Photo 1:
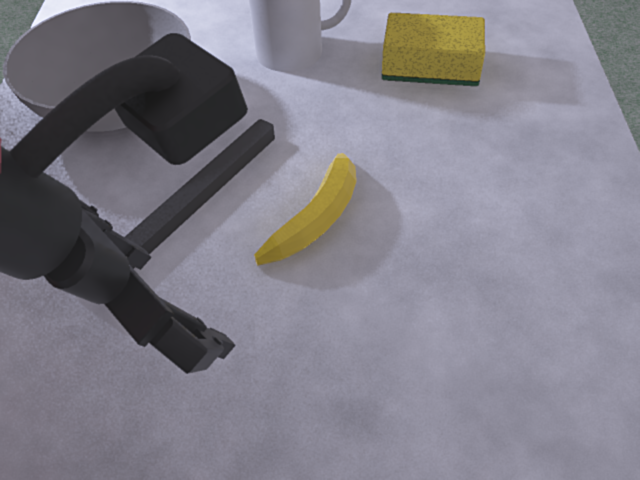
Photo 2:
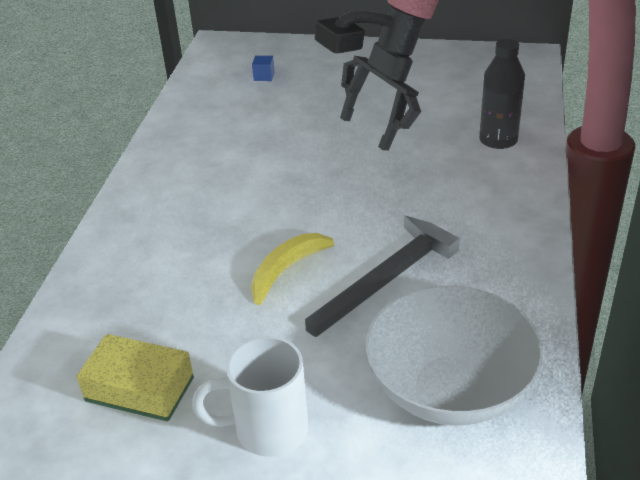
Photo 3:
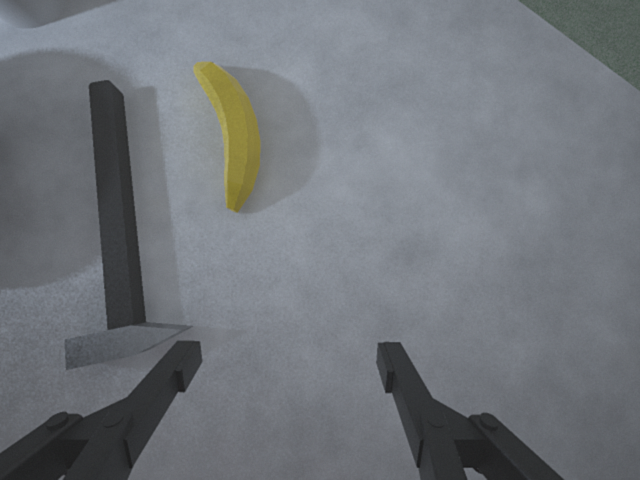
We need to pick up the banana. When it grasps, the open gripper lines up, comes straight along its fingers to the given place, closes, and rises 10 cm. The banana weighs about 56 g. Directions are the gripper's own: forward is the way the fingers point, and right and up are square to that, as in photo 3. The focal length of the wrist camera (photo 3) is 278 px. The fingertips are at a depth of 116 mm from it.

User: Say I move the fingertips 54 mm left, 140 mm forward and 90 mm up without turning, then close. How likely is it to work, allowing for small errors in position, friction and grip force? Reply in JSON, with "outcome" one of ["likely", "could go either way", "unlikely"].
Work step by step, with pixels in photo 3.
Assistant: Open fingertips: (193, 143) and (283, 145)
Their height above the table: 9 mm
Way in: clear.
The fingers overlap it by 19 mm from their tips.
Width at the pads: 29 mm
Once gripped, the pads press on it about 5° from head-on.
Weight: about 56 g
Center of mass: (232, 125)
The pads can hold that.
Answer: {"outcome": "likely"}

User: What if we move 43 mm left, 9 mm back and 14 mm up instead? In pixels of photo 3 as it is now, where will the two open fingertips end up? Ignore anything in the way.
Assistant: (70, 334) and (269, 335)

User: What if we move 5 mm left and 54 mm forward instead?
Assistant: (228, 293) and (349, 294)
